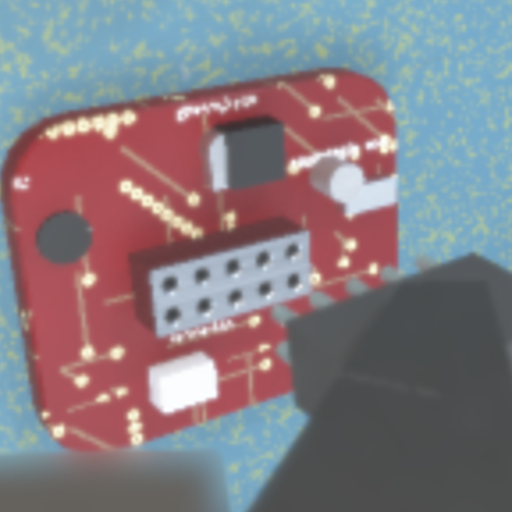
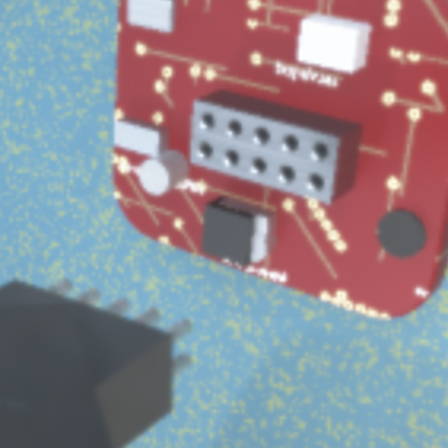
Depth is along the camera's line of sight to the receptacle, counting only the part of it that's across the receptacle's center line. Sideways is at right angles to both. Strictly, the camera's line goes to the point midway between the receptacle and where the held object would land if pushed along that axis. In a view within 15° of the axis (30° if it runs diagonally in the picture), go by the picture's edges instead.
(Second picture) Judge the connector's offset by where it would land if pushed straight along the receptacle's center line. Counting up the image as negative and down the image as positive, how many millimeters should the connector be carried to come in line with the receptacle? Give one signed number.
-11.5 mm
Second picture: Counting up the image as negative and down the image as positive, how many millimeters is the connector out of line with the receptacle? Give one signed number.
+11.5 mm
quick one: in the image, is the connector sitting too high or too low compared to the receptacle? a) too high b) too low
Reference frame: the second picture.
b
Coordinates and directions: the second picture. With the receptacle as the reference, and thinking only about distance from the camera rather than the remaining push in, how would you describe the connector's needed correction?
Closer to the camera
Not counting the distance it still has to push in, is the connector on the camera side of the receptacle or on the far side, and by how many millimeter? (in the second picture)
On the far side, 6.2 mm.
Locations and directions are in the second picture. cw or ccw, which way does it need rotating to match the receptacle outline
cw
